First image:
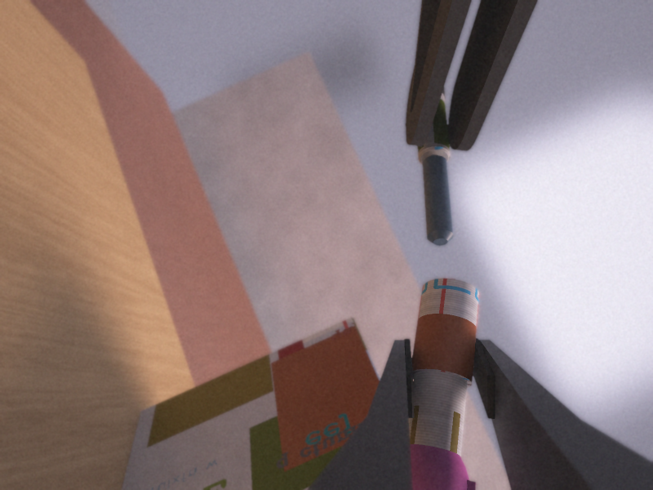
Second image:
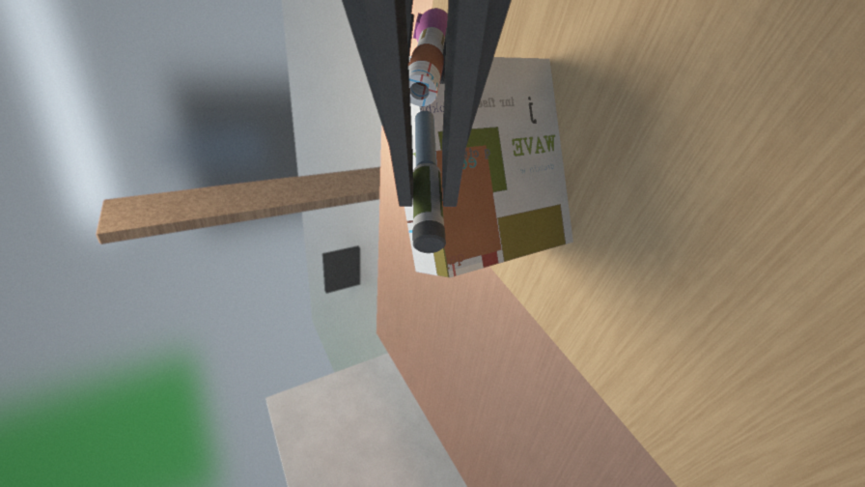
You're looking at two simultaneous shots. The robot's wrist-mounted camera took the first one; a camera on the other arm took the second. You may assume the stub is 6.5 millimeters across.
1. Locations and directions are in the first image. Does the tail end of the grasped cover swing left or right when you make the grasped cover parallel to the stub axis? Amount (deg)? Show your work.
Leading end at (450, 290)
30 mm back along its center line: (435, 423)
If it were straight, that would be at (461, 426)
The difference has a component of 26.3 px left
At about 5.11 px/mm, that's 26.3 / 5.11 = 5.1 mm
Its tail end leans asin(5.1 / 30) = 10° that way, so its leading end points right
Answer: 10° right
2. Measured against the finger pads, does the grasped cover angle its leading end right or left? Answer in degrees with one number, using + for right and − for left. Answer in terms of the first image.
+10
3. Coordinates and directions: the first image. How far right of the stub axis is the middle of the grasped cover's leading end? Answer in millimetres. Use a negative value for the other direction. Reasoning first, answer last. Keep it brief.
Leading end at (450, 290), stub at (440, 242)
Gap along the axis ≈ 12.9 mm
Pushed straight on, it lands at (446, 242)
Its miss has a component of 6.1 px right
Scale that way ≈ 4.26 px/mm
Offset = 6.1 / 4.26 = 1.4 mm
Answer: +1.4
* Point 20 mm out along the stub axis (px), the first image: (446, 319)
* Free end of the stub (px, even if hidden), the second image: (424, 115)
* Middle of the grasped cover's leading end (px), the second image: (419, 91)
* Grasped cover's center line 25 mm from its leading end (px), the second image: (428, 54)
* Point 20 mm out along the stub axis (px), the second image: (423, 79)
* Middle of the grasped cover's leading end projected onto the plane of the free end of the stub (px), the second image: (420, 115)
